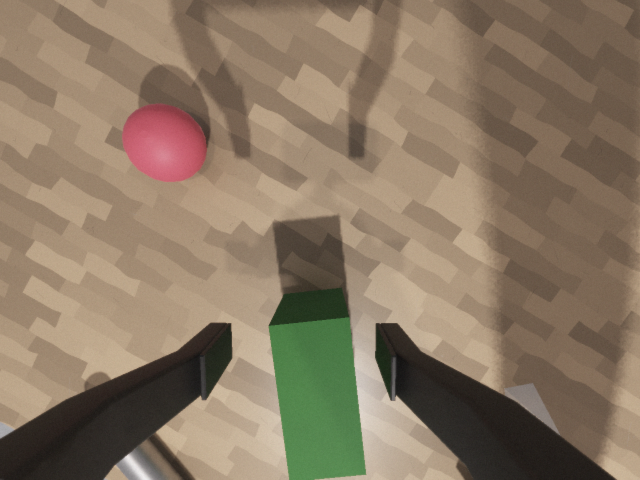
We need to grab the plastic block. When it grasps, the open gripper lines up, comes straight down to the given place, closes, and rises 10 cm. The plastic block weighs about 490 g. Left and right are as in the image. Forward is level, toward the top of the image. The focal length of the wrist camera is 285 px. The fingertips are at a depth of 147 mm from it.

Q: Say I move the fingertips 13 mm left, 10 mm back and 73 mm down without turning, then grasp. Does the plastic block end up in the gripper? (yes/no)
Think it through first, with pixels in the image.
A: Open fingertips: [245, 311] and [340, 311]
Their height above the table: 57 mm
Way in: a finger hits the plastic block at [342, 334].
Answer: no

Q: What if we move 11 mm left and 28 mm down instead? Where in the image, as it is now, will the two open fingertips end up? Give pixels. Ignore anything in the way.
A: [229, 320] and [349, 320]

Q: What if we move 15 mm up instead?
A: [222, 354] and [381, 354]

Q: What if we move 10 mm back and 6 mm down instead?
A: [236, 353] and [372, 353]

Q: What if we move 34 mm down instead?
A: [249, 316] and [365, 316]

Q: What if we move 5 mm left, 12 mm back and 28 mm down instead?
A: [239, 338] and [358, 338]

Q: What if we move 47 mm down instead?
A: [254, 309] and [362, 309]

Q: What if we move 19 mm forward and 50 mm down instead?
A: [254, 281] and [362, 281]

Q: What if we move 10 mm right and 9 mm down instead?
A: [256, 333] and [390, 333]
